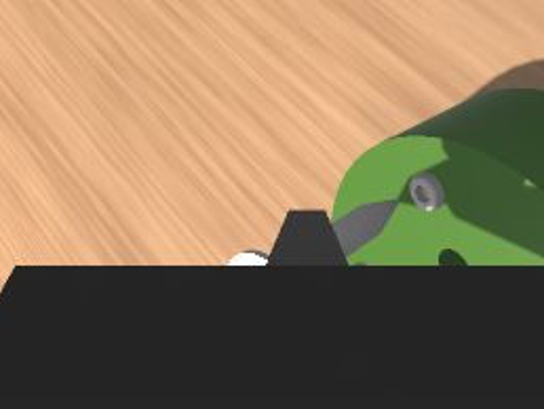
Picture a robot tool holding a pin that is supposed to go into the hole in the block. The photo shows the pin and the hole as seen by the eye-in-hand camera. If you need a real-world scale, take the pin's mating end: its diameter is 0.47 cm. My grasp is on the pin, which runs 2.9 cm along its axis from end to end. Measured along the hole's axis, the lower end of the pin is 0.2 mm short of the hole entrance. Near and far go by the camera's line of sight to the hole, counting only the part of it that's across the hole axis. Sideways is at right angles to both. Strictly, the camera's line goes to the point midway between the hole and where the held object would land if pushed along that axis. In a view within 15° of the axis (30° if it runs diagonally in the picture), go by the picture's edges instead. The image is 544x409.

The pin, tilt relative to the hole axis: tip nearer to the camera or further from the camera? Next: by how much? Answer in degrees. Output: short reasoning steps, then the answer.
Tip at (397, 201)
10 mm back along its center line: (355, 229)
If it were straight, that would be at (343, 230)
The difference has a component of 9.3 px nearer to the camera
At about 4.05 px/mm, that's 9.3 / 4.05 = 2.3 mm
Its tail end leans asin(2.3 / 10) = 13° that way, so its tip points further from the camera
Answer: further, 13°
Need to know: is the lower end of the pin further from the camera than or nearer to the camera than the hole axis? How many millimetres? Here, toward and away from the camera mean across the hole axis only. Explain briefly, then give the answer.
Tip at (397, 201), hole at (454, 269)
Gap along the axis ≈ 0.2 mm
Pushed straight in, it lands at (398, 200)
Its miss has a component of 12.8 px further from the camera
Scale that way ≈ 4.32 px/mm
Offset = 12.8 / 4.32 = 3.0 mm
Answer: further, 3.0 mm
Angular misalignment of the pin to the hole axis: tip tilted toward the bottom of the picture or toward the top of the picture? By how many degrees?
up, 4°
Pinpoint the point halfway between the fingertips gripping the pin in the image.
(307, 252)
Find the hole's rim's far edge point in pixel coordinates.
(443, 274)
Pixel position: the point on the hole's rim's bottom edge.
(466, 288)
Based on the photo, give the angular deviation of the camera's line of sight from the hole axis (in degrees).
53°
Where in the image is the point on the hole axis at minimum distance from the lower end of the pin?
(453, 269)
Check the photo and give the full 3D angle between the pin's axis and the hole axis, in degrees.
14°
